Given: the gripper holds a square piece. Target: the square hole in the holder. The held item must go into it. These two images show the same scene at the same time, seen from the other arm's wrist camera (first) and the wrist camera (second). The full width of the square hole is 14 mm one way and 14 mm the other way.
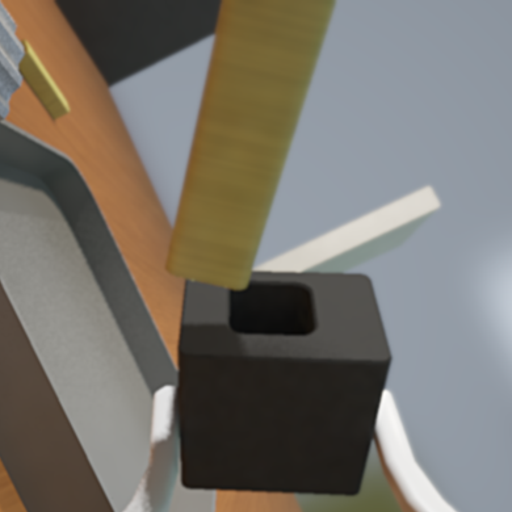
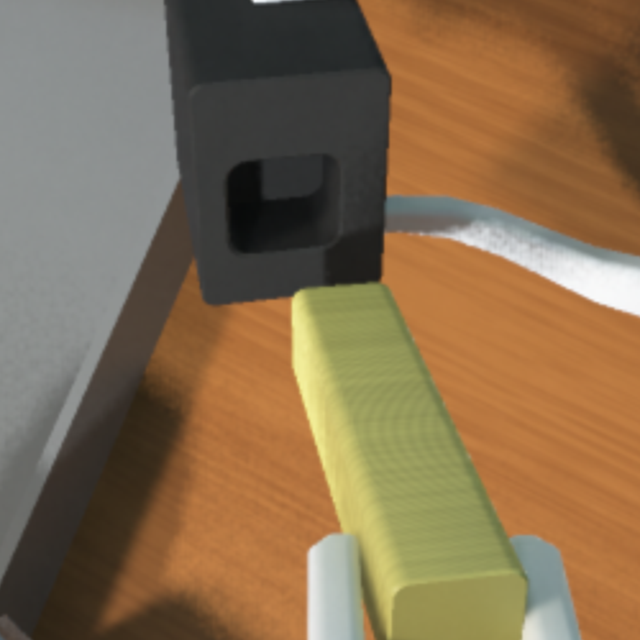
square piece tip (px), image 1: [207, 261]
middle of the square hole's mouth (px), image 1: [271, 306]
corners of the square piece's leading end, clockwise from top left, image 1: [172, 231], [248, 248], [246, 293], [162, 274]
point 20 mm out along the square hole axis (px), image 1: [280, 199]
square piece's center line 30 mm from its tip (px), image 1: [260, 60]
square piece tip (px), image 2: [341, 328]
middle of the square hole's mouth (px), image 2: [285, 207]
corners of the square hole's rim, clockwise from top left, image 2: [226, 165], [341, 154], [339, 246], [231, 258]
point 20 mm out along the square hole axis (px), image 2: [313, 309]
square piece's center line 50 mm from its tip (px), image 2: [442, 593]
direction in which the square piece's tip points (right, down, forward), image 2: [-0.16, -0.49, 0.86]
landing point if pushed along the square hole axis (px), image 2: [323, 269]
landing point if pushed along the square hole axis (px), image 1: [207, 323]

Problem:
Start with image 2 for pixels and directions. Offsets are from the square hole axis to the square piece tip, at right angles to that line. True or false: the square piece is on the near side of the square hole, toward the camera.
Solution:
False

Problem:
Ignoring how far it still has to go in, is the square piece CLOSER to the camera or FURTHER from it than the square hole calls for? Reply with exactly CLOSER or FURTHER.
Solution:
FURTHER

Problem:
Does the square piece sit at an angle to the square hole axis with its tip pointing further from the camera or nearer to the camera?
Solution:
further

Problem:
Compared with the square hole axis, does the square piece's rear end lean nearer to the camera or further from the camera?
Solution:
nearer

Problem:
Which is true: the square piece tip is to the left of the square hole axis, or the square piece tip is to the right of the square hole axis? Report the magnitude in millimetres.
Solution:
right, 2.5 mm

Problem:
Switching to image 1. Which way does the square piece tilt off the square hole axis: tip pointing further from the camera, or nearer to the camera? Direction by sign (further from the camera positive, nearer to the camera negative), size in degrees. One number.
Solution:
-1

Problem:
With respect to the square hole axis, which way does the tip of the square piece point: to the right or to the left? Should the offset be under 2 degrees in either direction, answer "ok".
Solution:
left

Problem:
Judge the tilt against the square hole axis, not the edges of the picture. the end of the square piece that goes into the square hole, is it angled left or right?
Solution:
left

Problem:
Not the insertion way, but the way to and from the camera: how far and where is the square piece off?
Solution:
5.2 mm too close to the camera

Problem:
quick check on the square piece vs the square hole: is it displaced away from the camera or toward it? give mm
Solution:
toward the camera, 5.2 mm
